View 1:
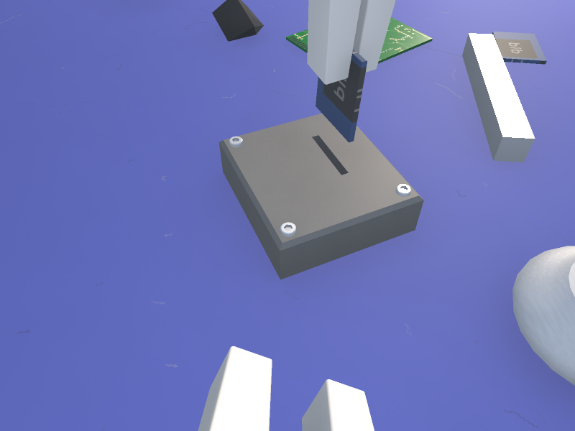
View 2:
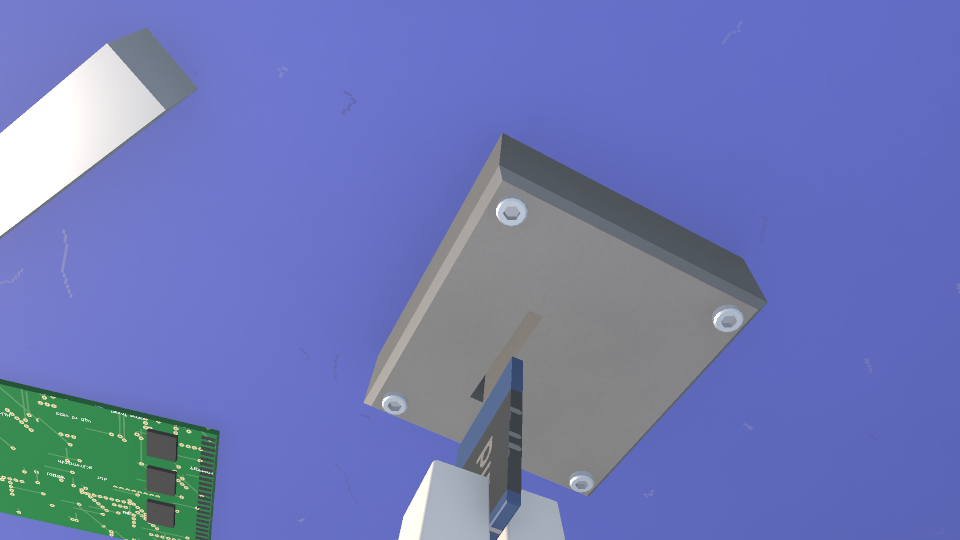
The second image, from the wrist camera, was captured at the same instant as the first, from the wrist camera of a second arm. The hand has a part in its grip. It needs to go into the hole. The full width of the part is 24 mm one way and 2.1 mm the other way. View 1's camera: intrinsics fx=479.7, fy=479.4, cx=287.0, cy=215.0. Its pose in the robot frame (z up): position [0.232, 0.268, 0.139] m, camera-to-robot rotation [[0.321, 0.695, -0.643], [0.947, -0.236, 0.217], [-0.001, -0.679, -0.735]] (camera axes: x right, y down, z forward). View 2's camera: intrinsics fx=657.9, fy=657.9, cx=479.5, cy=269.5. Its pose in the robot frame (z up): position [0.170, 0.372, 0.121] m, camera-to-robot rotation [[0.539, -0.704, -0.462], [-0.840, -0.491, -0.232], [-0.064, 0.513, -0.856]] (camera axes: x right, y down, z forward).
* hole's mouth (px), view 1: (329, 154)
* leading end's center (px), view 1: (333, 123)
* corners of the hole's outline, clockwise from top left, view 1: (311, 137), (318, 135), (348, 172), (341, 175)
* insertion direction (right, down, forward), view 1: [0.00, 0.68, 0.73]
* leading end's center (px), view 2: (489, 405)
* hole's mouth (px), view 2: (505, 358)
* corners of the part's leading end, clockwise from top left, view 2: (512, 355), (523, 360), (468, 451), (458, 447)
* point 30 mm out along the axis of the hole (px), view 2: (499, 477)
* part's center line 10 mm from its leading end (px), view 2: (485, 444)
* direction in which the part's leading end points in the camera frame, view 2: [0.07, -0.48, 0.88]
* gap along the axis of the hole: 1.29 cm
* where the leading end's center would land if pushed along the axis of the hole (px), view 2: (492, 361)
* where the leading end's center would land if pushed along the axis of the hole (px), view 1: (331, 150)
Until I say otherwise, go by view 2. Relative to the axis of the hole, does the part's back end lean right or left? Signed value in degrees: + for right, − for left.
0
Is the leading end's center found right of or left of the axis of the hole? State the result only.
left
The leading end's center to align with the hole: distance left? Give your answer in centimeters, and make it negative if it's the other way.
-0.25
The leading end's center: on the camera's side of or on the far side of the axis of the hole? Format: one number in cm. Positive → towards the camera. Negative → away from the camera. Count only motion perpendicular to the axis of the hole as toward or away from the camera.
-0.08
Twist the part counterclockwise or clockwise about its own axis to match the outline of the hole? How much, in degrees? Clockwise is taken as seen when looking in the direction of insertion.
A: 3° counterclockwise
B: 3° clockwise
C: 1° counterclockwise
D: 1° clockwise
B
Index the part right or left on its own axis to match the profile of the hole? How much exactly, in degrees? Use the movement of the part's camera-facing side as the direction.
3° right
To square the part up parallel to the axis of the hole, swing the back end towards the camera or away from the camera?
away
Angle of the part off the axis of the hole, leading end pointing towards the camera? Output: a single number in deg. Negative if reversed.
-2
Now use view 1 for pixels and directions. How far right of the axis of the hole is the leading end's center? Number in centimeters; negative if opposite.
0.07
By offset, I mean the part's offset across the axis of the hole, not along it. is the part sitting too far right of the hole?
yes
